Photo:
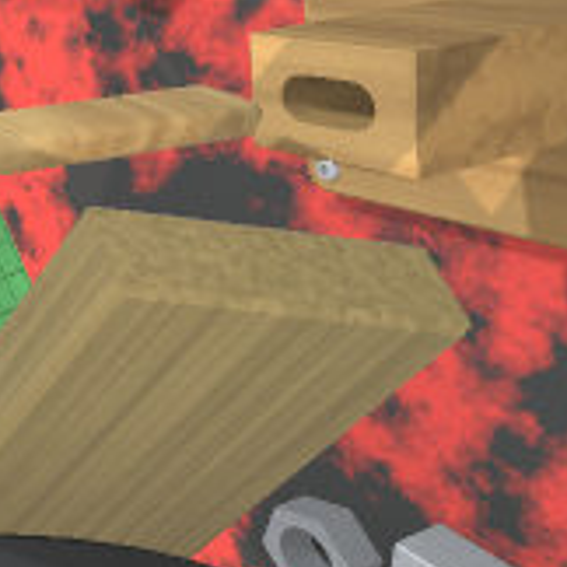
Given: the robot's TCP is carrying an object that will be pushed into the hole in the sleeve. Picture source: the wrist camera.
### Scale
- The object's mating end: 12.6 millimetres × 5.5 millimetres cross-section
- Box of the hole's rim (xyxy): [281, 74, 375, 131]
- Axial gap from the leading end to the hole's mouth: 11.1 mm
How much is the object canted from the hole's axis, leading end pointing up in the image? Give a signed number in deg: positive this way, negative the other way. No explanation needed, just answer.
-2
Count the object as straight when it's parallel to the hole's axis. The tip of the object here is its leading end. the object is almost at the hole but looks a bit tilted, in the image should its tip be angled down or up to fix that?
its tip should be angled up.
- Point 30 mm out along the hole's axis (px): [182, 133]
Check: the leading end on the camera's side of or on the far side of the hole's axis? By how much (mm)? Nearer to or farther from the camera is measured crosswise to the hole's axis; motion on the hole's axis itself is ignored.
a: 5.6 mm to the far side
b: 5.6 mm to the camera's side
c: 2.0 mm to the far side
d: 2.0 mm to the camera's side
a
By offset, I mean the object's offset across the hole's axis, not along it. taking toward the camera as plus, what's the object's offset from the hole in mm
-5.6 mm
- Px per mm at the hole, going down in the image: 6.8
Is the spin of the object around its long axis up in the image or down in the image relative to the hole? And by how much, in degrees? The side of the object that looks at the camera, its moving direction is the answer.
10 degrees down
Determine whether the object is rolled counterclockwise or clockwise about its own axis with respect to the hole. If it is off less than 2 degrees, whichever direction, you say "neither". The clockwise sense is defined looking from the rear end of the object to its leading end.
Clockwise
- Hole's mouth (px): [326, 102]
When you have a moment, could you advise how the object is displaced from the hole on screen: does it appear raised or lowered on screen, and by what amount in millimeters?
Raised, 1.9 mm
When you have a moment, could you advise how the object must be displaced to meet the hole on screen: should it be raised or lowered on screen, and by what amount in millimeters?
Lowered, 1.9 mm
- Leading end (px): [240, 107]
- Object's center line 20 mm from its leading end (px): [142, 121]
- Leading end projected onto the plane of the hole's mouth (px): [290, 97]
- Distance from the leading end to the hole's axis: 5.9 mm
